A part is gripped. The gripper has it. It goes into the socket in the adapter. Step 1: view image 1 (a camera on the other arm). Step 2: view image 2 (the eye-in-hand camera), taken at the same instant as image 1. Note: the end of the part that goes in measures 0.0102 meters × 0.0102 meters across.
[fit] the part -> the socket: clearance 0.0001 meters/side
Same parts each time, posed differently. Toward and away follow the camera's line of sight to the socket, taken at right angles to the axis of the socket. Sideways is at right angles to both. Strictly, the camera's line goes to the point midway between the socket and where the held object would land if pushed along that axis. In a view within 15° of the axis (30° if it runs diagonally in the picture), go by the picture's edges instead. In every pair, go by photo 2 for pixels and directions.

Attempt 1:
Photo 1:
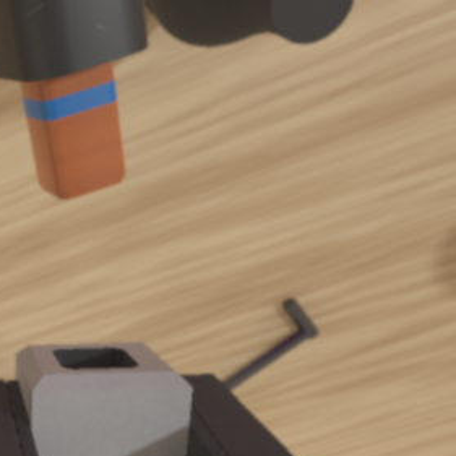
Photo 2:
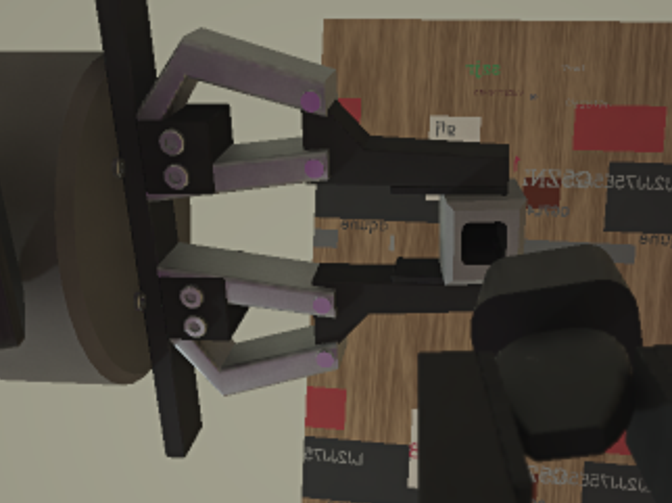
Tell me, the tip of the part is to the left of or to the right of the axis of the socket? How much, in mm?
right, 9.8 mm

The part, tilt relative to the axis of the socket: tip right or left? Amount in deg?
right, 4 degrees

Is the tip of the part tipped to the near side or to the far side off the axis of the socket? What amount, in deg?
far side, 16 degrees
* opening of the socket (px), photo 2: (484, 243)
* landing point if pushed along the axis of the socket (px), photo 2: (530, 240)
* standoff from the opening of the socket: 22.5 mm

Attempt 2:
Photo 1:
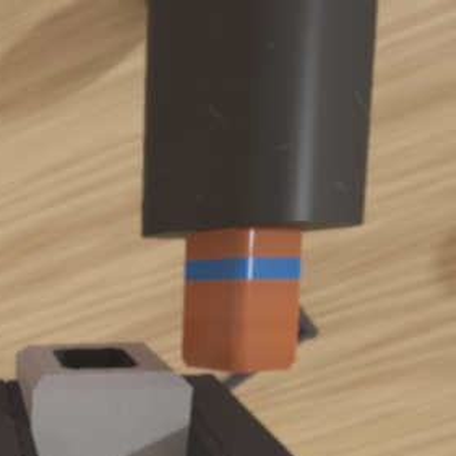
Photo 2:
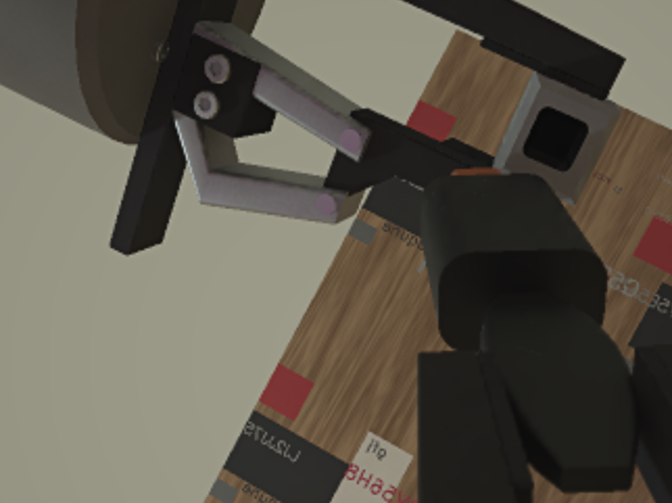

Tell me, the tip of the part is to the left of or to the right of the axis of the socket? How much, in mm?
left, 15.1 mm

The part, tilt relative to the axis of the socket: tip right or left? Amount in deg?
left, 10 degrees

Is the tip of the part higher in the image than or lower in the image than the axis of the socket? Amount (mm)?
lower, 10.5 mm

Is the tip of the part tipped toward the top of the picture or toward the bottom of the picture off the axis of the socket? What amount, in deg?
up, 5 degrees
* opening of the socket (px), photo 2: (555, 139)
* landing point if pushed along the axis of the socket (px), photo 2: (475, 190)
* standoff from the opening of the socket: 1.2 mm

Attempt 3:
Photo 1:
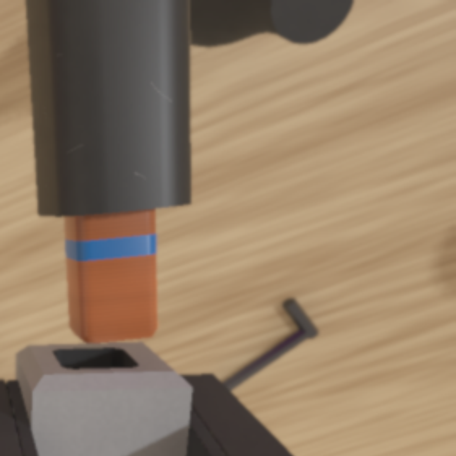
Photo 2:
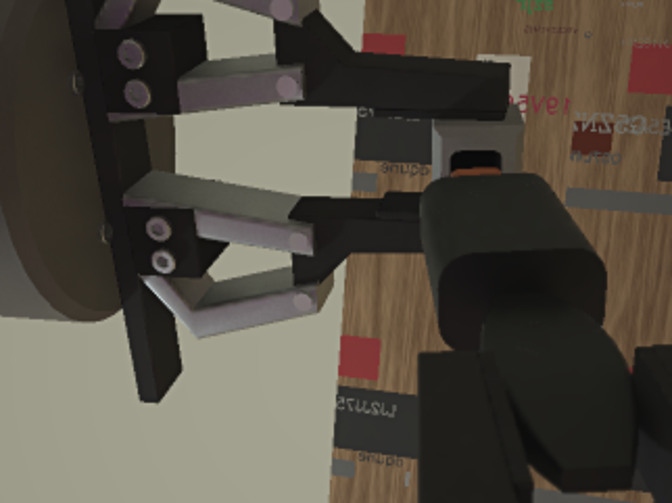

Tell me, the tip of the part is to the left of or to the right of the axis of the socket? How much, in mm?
left, 0.4 mm

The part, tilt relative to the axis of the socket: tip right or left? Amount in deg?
left, 5 degrees

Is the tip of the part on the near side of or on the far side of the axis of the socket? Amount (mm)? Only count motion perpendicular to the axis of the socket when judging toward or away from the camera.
far side, 2.3 mm

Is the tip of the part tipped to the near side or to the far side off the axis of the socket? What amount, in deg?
far side, 3 degrees
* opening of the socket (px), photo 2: (475, 175)
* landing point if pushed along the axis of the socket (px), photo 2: (474, 186)
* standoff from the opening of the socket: 3.3 mm
